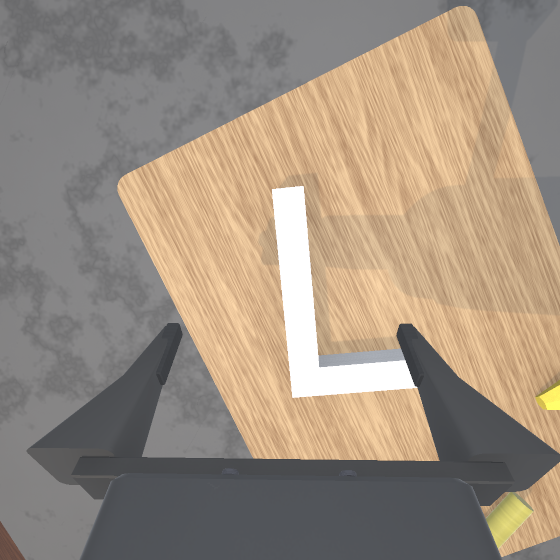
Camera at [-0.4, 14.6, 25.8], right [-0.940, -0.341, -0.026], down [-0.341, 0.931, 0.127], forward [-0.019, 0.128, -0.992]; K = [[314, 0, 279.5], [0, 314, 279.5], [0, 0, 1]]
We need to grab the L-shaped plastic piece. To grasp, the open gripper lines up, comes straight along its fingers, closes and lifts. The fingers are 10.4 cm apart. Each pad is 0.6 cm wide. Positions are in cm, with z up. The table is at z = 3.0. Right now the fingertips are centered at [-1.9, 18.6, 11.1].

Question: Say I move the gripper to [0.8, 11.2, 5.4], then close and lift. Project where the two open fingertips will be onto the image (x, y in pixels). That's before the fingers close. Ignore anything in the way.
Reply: [206, 181] and [372, 179]

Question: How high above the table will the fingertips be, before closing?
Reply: 2.4 cm

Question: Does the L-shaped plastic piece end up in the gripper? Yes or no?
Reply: No

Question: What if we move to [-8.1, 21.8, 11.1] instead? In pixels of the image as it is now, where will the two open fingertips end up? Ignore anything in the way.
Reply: [278, 429] and [489, 431]

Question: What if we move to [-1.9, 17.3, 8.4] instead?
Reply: [204, 294] and [390, 294]
